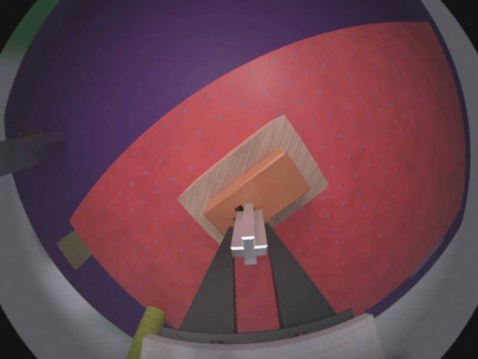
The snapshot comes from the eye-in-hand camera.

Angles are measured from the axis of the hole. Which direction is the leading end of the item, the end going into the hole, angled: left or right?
right
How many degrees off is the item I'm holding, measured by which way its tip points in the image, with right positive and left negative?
3°
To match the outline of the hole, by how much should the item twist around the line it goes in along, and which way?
Anticlockwise, 32°.
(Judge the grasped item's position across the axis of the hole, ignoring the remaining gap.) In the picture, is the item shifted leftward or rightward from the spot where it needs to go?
It's shifted rightward.
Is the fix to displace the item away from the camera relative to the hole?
Yes
